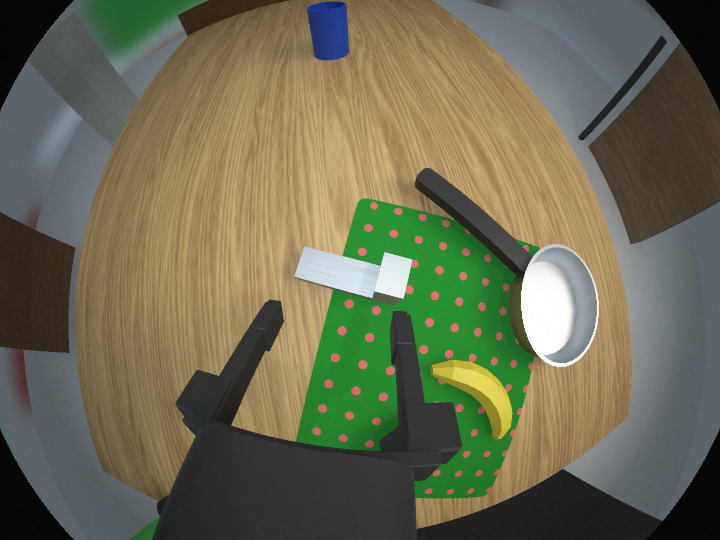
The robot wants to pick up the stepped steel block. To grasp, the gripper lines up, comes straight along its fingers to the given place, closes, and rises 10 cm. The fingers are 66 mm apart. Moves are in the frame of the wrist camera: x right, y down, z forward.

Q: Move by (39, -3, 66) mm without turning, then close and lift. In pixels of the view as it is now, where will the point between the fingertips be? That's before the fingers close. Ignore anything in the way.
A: (388, 299)

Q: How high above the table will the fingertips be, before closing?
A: 16 mm

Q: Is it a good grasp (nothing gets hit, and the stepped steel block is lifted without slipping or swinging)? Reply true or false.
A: true

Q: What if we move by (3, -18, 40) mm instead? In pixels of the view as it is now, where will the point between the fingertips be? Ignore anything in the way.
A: (344, 284)

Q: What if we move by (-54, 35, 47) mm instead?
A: (277, 346)

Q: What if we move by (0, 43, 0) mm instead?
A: (337, 382)

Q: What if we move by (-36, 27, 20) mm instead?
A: (288, 347)

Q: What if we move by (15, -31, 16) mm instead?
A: (360, 265)

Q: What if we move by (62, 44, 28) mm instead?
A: (423, 366)

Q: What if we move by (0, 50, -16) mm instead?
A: (335, 405)

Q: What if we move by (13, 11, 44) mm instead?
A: (358, 321)
